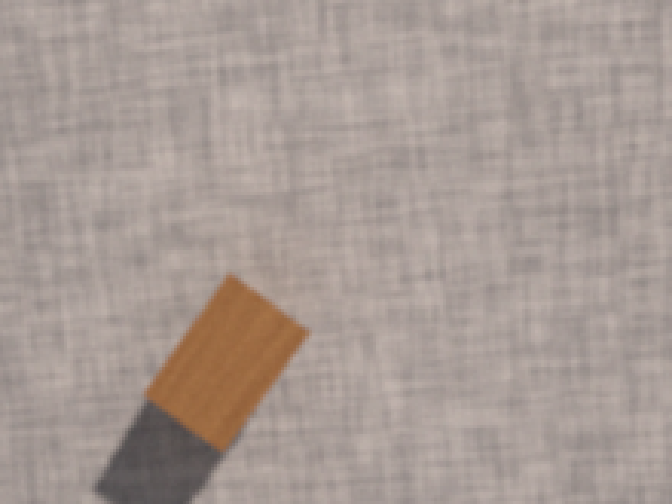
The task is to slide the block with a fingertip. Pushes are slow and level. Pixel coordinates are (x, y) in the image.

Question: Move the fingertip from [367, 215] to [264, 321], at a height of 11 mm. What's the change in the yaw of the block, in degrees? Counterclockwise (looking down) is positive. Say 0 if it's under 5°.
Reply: 0
